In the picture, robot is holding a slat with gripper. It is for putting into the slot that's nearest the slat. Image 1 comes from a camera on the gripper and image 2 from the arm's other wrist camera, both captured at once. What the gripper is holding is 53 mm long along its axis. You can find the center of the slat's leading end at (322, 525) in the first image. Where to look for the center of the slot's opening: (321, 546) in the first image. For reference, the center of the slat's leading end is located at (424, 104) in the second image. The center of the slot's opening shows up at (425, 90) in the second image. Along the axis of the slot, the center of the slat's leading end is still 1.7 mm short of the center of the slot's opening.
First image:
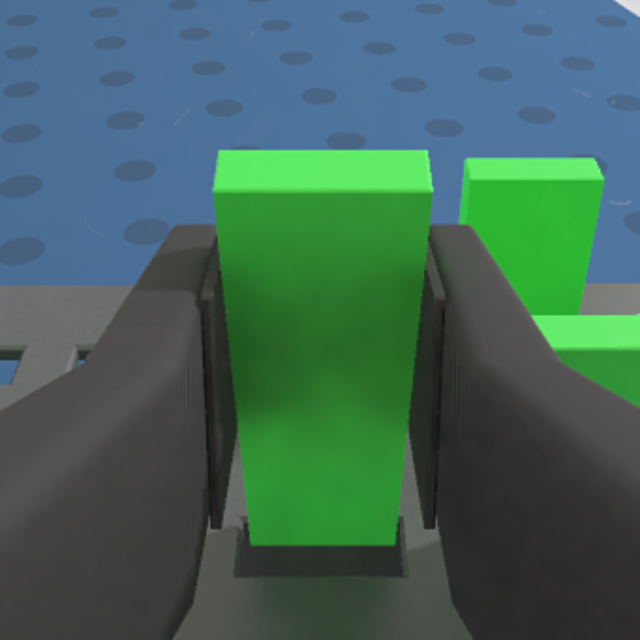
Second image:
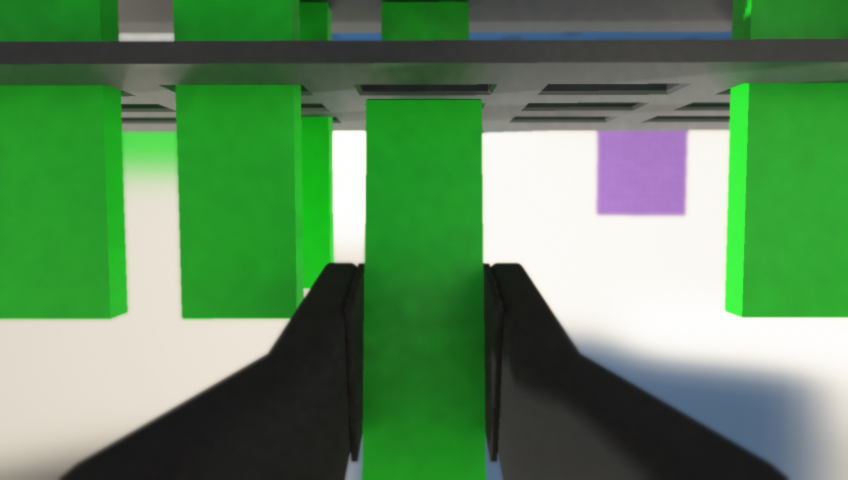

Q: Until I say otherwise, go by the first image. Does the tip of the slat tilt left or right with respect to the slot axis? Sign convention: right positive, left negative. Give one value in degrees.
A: 0
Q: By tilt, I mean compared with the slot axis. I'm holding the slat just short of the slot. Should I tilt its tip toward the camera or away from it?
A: Toward the camera.
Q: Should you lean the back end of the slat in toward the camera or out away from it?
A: away
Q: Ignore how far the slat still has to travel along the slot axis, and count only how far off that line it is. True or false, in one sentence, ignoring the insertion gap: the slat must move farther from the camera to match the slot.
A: False, it must not move farther from the camera.
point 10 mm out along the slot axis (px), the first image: (320, 486)
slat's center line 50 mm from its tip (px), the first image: (322, 196)
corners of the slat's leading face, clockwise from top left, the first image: (253, 505), (392, 505), (394, 545), (250, 545)
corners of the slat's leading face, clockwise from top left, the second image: (366, 98), (481, 98), (478, 109), (369, 109)
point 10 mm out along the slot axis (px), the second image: (425, 162)
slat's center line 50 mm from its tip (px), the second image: (424, 468)
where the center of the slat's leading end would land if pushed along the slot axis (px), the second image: (423, 92)
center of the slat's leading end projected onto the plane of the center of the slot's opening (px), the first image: (322, 535)
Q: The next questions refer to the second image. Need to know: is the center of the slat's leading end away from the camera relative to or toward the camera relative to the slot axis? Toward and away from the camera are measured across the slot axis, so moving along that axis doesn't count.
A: away
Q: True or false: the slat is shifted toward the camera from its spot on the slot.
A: False
